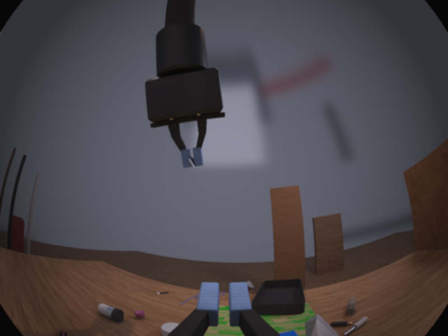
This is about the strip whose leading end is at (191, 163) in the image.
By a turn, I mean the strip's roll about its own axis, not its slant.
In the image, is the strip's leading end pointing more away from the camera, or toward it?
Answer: toward
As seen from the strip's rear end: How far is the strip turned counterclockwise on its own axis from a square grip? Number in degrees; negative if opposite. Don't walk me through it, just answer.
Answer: -23
